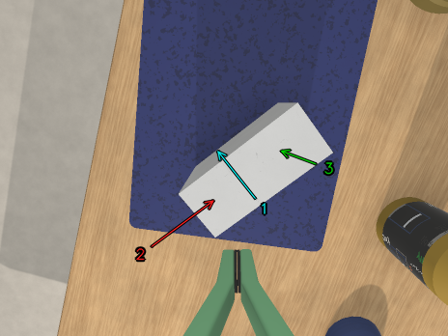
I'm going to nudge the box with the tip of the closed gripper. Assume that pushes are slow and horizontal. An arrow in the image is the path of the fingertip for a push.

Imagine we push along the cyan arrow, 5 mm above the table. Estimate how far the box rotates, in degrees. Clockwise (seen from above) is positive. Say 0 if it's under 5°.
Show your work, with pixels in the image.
The push goes from (255, 198) to (218, 151).
In the image, it goes mostly up.
The center of mass is at (250, 160). Projected to the push's height, it's at (248, 152).
The push's line passes left of the center of mass.
Pushing up, left of the center of mass, turns it clockwise.
Answer: 46
